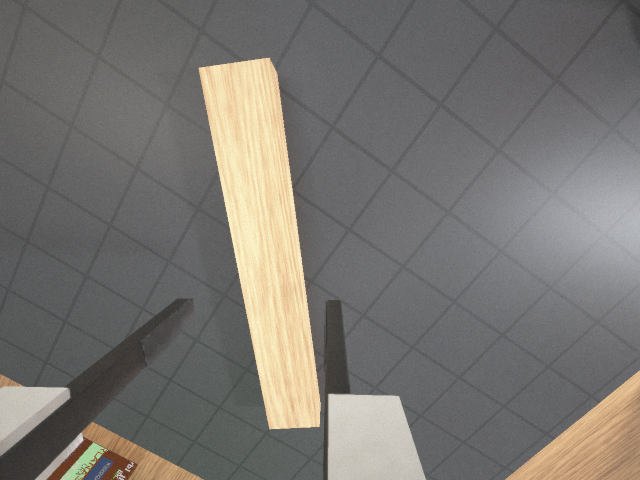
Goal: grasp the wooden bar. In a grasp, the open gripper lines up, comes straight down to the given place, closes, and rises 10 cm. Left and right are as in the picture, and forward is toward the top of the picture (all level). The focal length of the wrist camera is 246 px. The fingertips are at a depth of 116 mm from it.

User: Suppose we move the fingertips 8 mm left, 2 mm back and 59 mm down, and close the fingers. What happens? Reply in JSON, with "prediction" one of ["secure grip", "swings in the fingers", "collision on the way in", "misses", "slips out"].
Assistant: {"prediction": "secure grip"}

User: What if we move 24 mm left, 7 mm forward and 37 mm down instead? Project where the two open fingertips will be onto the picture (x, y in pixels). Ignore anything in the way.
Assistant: [186, 267] and [286, 268]

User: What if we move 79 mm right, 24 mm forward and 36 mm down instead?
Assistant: [356, 241] and [464, 242]
